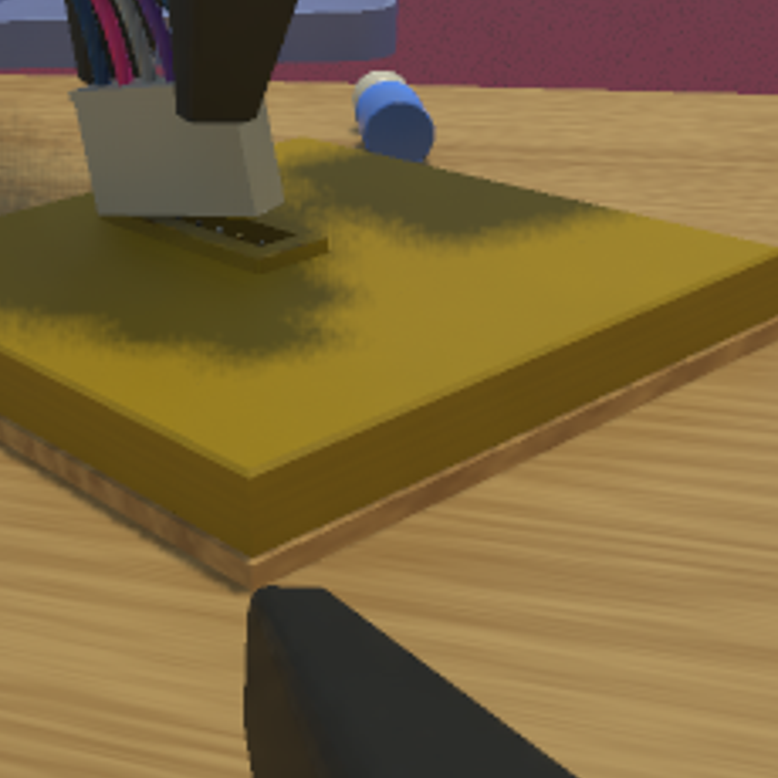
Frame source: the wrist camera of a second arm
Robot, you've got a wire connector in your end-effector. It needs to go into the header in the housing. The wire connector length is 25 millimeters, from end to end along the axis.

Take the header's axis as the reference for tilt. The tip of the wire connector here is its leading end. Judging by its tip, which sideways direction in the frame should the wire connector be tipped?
Left
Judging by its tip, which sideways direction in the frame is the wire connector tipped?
Right
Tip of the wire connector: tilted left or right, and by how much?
Right by 8°
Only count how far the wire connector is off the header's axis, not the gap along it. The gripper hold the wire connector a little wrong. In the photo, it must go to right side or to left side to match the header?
Right side
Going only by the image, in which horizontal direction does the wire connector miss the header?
Leftward
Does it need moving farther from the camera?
Yes.
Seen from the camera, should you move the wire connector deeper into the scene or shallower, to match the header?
Deeper
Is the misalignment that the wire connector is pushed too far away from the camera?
No
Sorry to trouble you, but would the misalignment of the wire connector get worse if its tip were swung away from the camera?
No
